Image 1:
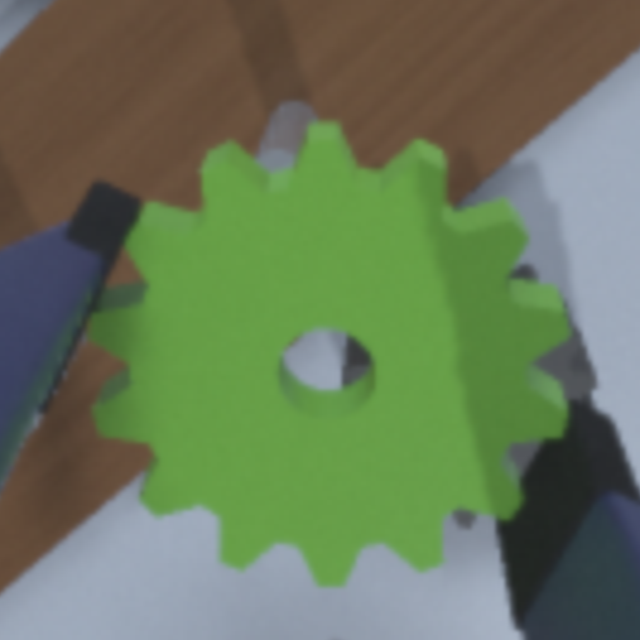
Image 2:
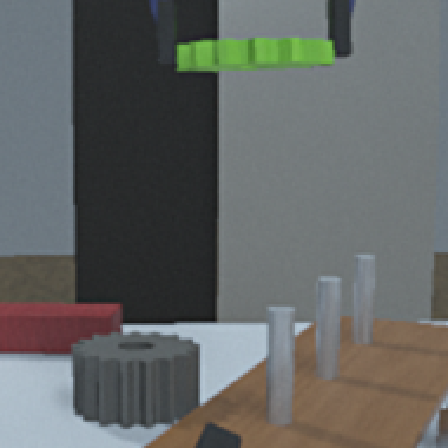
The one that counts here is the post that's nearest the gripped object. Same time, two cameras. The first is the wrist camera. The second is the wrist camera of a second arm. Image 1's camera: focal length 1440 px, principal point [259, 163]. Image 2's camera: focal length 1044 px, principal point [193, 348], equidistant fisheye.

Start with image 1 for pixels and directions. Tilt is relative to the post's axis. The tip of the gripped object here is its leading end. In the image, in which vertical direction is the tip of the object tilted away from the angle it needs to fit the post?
Up
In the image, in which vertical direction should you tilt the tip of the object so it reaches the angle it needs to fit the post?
Down
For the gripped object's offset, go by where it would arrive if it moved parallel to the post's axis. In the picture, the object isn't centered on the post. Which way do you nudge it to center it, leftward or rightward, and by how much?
Leftward, 11.3 mm
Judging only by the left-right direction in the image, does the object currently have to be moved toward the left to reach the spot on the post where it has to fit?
Yes
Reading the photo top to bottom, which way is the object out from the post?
Toward the top
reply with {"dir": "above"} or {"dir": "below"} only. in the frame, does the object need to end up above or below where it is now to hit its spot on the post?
{"dir": "below"}
